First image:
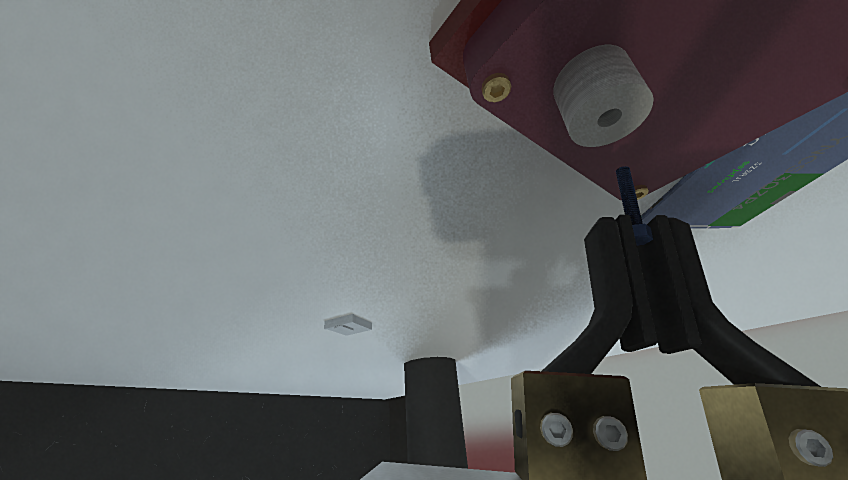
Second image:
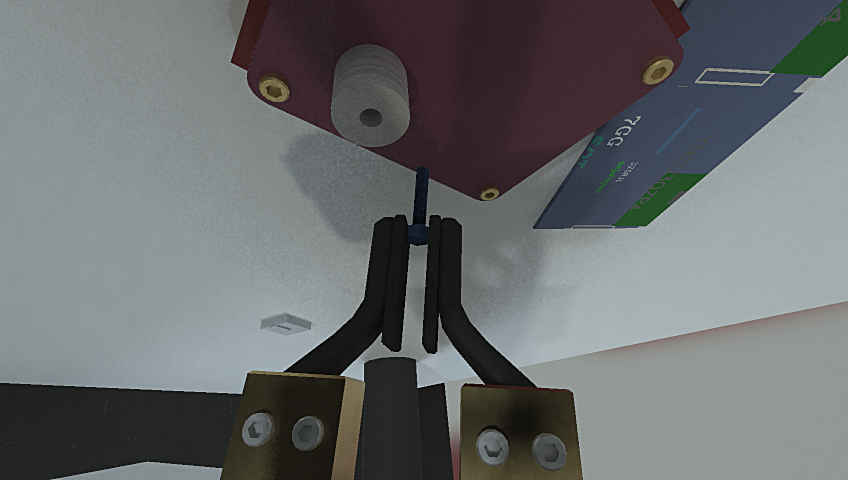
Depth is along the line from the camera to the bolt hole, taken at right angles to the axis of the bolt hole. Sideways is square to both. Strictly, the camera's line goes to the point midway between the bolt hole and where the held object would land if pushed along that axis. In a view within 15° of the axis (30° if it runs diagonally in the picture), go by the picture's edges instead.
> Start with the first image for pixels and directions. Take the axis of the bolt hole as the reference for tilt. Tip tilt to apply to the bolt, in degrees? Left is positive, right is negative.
+9°

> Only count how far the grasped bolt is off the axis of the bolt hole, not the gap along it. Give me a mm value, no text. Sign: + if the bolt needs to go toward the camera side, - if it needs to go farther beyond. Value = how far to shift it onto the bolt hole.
18.0

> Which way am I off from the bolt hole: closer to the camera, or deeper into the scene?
Deeper into the scene.
